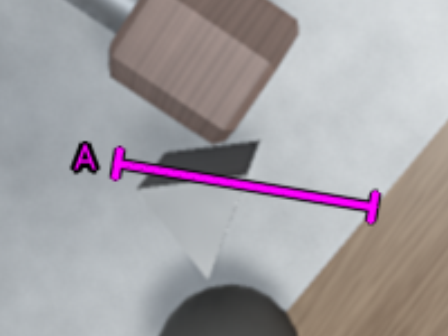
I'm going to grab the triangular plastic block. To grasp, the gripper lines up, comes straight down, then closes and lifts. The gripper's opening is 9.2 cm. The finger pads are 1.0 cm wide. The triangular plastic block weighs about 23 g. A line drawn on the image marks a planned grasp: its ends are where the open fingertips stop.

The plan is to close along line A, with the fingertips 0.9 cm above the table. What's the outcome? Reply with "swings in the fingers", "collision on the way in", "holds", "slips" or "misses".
holds
